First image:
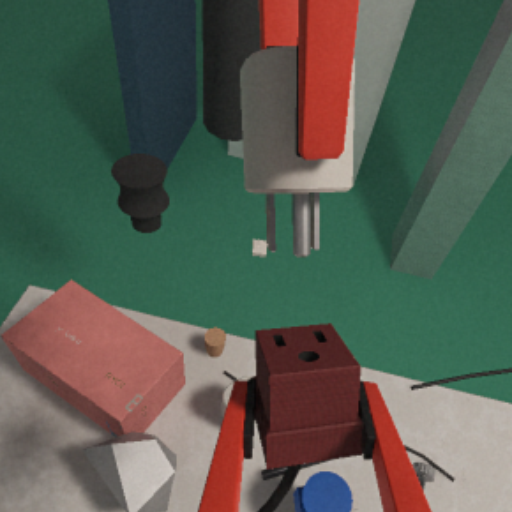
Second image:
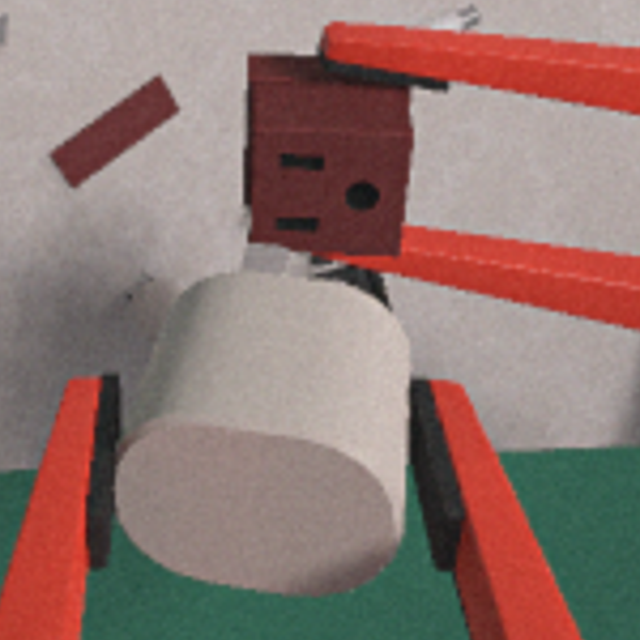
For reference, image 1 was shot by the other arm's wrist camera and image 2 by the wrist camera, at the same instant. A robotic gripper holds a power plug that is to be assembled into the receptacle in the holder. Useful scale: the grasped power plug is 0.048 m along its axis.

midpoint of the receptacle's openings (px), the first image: x=303, y=346
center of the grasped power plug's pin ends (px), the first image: x=296, y=252
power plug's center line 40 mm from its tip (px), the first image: x=295, y=98
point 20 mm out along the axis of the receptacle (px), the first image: x=304, y=282
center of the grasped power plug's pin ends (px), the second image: x=299, y=286
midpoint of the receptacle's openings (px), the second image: x=328, y=195
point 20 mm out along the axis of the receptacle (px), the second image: x=333, y=257
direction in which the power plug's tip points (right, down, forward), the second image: [0.18, -0.46, 0.87]
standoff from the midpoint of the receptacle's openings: 27 mm
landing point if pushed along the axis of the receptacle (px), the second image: x=296, y=198
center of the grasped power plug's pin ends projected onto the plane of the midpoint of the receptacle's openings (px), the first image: x=296, y=338
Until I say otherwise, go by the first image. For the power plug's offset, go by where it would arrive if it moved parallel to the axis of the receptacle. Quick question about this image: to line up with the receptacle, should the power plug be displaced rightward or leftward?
It should be displaced rightward.
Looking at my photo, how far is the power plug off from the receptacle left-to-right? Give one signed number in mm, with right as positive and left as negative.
-2 mm
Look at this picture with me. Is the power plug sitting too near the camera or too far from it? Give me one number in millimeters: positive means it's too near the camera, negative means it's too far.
-5 mm
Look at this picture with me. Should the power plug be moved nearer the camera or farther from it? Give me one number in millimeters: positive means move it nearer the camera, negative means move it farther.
+5 mm
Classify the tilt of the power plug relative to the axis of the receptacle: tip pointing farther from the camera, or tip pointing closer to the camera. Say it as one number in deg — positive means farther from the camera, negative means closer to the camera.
-8
